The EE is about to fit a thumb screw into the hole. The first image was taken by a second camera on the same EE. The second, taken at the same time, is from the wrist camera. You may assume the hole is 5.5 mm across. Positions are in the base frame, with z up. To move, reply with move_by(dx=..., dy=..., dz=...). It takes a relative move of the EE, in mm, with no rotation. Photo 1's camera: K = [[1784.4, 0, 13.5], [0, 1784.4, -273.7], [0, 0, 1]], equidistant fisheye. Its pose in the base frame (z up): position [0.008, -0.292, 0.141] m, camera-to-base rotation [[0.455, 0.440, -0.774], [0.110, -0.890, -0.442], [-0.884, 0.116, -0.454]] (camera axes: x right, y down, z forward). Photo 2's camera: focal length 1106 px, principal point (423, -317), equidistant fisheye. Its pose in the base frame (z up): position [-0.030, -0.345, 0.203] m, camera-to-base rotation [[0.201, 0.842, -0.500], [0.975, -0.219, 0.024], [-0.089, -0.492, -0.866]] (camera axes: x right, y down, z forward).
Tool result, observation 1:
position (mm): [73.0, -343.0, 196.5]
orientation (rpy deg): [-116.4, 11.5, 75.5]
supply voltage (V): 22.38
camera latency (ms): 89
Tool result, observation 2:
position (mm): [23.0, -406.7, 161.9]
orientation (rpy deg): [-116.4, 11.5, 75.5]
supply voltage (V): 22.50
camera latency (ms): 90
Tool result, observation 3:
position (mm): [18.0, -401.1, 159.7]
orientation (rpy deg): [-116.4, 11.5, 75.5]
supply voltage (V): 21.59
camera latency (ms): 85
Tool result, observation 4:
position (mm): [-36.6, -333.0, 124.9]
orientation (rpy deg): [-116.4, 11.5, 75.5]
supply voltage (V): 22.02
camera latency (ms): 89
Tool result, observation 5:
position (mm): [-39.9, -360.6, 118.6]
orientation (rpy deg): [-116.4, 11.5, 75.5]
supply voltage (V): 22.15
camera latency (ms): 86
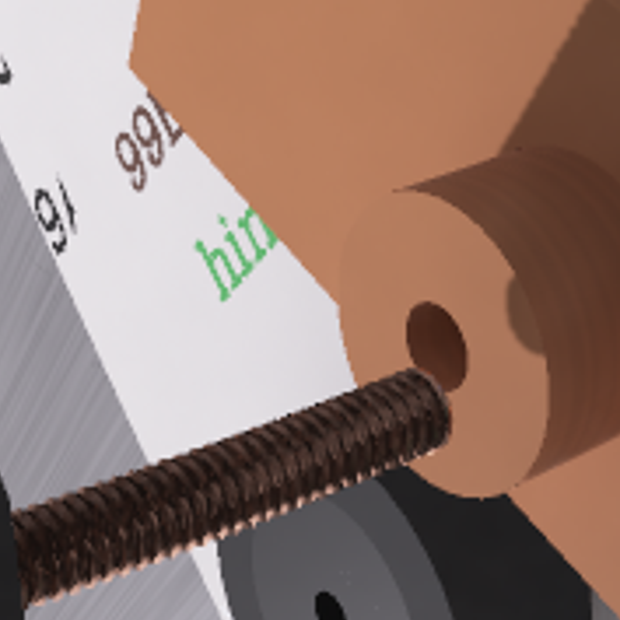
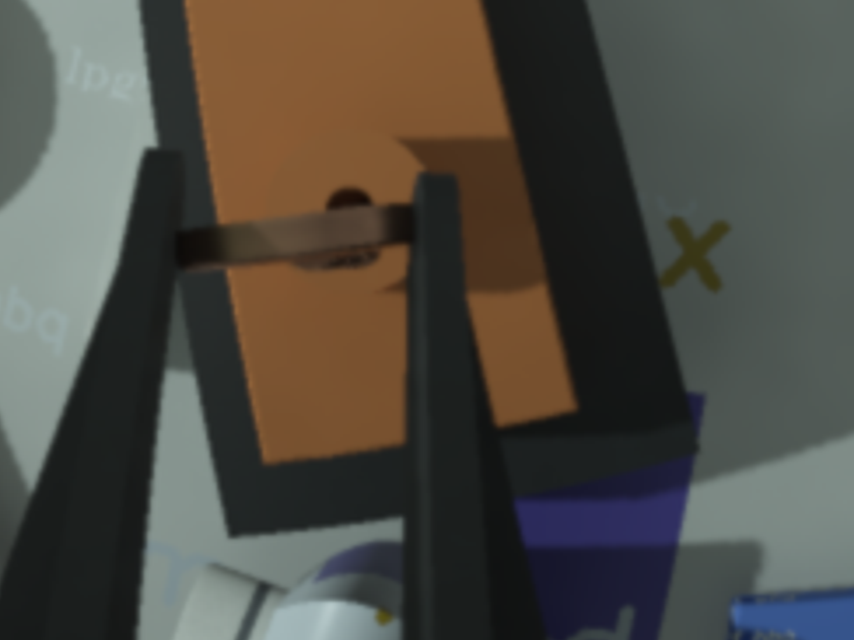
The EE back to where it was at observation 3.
move_by(dx=57.9, dy=-40.5, dz=41.1)
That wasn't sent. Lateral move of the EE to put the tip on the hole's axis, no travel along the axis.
move_by(dx=-4.1, dy=-0.9, dz=0.0)
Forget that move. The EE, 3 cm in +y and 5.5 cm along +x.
move_by(dx=55.0, dy=30.0, dz=0.0)
